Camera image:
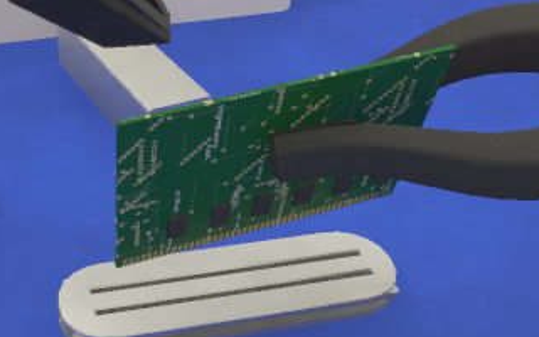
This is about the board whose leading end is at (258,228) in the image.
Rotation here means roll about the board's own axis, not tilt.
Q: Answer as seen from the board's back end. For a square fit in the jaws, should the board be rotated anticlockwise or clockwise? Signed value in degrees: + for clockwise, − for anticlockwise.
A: 18.7
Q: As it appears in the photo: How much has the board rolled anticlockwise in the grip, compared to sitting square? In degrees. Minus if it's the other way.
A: 18.7
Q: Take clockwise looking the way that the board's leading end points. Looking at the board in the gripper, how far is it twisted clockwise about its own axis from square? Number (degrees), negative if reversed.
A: -18.7
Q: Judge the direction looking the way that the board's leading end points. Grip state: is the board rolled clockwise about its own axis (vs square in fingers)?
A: No
